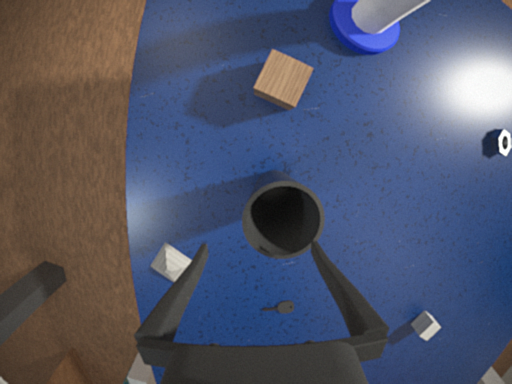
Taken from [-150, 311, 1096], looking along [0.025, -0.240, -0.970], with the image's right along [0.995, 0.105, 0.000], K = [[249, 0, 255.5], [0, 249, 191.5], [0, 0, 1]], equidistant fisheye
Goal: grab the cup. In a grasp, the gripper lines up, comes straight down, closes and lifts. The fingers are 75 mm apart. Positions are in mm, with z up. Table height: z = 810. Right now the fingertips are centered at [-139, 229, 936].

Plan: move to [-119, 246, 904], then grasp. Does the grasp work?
Yes

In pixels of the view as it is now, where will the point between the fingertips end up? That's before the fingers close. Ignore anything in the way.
[285, 215]

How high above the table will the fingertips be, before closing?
94 mm
